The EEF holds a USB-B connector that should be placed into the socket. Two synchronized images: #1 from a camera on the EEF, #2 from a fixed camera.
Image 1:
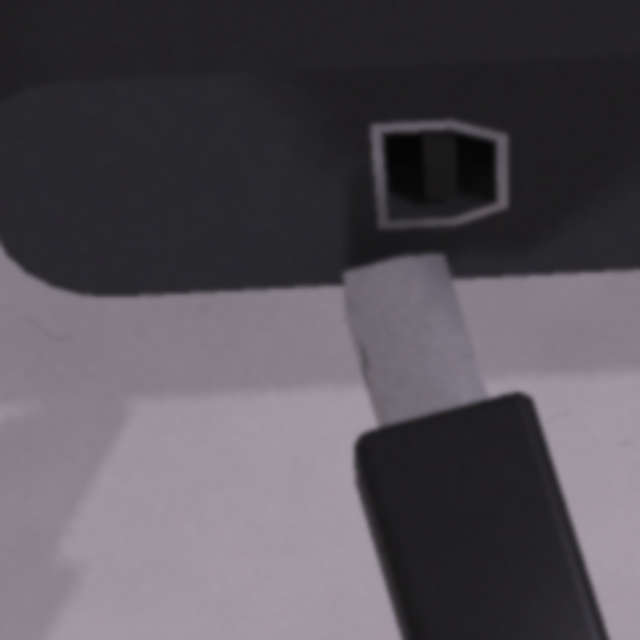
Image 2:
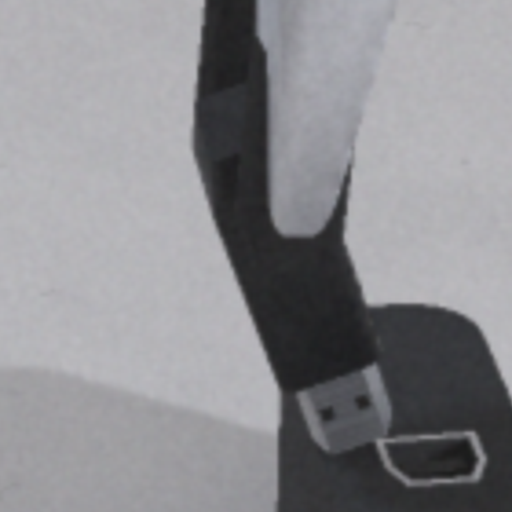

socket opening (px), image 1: [441, 174]
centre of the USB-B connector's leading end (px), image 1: [392, 280]
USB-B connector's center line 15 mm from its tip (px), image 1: [452, 473]
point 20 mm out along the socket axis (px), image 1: [456, 402]
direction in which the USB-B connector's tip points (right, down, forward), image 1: [-0.29, -0.94, 0.19]
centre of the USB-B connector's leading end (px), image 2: [351, 421]
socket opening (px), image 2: [434, 459]
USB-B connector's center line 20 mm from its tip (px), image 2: [299, 280]
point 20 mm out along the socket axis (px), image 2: [442, 276]
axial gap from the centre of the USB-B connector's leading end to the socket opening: 0.0027 m
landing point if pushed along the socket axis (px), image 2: [351, 445]
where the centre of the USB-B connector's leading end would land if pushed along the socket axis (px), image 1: [391, 252]
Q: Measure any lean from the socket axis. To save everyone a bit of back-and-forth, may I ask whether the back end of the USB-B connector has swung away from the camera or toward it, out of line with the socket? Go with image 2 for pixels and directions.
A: Toward
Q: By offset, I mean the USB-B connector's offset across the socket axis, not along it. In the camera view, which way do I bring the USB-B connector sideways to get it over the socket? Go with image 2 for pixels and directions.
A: To the right
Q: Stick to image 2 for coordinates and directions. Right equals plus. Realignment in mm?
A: 8.0 mm
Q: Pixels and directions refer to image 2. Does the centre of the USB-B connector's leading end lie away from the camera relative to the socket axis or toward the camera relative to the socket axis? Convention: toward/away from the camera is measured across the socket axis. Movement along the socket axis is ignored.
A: away
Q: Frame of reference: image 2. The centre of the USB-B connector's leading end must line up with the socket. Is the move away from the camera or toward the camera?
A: toward
